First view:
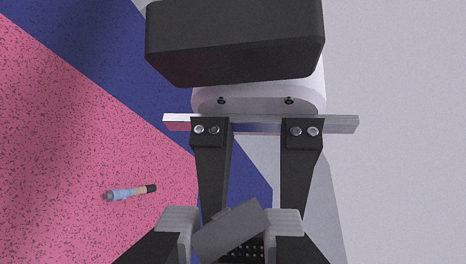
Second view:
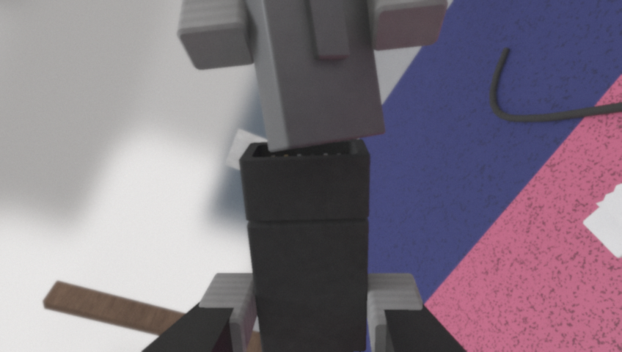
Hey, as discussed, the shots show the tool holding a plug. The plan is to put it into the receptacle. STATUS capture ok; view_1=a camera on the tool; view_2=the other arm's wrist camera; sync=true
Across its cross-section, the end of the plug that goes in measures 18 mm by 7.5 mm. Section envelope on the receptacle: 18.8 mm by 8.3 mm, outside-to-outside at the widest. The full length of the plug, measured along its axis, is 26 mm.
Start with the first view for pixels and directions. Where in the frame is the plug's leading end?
[231, 222]
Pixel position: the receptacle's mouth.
[243, 250]
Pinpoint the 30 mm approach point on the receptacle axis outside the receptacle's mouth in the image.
[232, 234]
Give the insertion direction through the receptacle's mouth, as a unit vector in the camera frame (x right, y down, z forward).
[0.12, 0.51, 0.85]
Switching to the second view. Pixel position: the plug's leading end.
[328, 142]
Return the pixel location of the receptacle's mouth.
[305, 149]
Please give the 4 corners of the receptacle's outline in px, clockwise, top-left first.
[258, 144], [354, 141], [358, 154], [250, 157]
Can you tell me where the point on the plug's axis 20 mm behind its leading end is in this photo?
[308, 14]
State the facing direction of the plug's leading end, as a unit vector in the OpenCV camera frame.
[0.16, 0.98, 0.07]
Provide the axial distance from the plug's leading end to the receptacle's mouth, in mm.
3 mm
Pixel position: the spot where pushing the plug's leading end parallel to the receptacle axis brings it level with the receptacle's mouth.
[329, 162]
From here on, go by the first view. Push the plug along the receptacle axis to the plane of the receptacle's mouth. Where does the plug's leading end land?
[232, 224]
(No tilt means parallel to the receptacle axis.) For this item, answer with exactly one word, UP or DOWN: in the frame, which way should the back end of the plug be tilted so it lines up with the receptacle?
UP
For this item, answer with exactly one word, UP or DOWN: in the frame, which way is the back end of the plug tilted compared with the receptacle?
DOWN
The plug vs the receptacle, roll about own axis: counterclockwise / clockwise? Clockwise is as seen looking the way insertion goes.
counterclockwise
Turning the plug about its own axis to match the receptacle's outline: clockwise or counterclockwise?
clockwise
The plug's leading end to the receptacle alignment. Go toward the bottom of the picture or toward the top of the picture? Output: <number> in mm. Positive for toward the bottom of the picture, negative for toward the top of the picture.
9
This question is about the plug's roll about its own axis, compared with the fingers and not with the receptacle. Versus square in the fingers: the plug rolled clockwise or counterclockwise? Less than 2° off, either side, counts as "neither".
counterclockwise
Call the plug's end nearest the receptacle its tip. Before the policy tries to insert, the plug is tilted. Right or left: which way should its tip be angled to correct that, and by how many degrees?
Right, 6 degrees
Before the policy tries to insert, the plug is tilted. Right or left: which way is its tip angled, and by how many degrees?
Left, 6 degrees
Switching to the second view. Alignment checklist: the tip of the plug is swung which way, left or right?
right
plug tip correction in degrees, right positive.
-7
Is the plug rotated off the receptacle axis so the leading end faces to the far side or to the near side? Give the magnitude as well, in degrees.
near side, 16°
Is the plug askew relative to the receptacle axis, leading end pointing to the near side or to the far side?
near side
